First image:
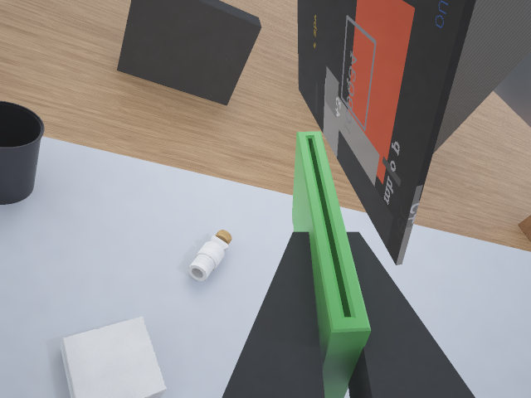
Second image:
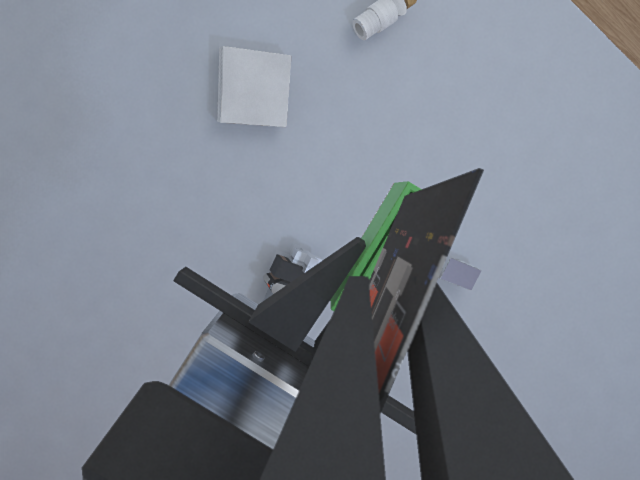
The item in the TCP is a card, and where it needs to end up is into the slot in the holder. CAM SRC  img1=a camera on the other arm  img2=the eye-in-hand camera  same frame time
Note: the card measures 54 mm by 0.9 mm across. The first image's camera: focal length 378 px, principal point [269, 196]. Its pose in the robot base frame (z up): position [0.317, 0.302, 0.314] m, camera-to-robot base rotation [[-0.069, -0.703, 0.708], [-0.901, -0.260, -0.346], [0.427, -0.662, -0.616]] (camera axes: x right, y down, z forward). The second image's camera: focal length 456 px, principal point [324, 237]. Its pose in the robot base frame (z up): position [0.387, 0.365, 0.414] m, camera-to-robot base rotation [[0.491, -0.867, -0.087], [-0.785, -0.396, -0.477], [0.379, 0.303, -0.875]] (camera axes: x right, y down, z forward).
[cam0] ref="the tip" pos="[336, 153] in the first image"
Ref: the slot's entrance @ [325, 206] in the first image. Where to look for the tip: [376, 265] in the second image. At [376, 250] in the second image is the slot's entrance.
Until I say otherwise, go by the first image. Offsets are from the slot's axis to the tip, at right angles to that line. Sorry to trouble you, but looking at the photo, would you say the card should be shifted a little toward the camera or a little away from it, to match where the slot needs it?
away
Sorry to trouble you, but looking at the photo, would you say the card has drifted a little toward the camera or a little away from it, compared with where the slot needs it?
toward
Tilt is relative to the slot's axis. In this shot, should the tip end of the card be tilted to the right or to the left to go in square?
It should be tilted to the left.
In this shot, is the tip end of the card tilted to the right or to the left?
It's tilted to the right.
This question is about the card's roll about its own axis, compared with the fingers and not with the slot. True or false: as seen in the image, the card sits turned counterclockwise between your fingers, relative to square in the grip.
False
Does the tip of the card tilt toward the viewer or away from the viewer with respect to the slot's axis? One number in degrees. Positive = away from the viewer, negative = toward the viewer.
-1.4
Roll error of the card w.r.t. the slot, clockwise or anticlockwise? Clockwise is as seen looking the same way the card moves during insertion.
Anticlockwise
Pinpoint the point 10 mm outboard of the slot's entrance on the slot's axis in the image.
[329, 173]
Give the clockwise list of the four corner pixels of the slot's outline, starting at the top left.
[308, 139], [312, 138], [350, 309], [343, 309]
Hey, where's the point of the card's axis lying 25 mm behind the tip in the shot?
[345, 13]
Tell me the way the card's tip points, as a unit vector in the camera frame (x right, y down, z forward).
[0.07, 0.73, 0.68]
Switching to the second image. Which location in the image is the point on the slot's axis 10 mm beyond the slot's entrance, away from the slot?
[379, 254]
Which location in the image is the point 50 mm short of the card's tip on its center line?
[393, 285]
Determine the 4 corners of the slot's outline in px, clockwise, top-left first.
[409, 193], [412, 195], [344, 306], [341, 305]
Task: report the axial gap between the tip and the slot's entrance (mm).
18.2 mm
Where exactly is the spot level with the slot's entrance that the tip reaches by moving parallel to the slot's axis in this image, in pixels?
[371, 258]
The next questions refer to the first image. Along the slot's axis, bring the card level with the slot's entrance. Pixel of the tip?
[326, 217]
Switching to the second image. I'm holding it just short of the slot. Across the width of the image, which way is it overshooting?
To the left.
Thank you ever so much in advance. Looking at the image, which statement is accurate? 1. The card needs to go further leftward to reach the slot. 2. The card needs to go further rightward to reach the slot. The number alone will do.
2
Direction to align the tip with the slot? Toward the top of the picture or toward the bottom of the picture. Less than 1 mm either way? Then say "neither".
Up
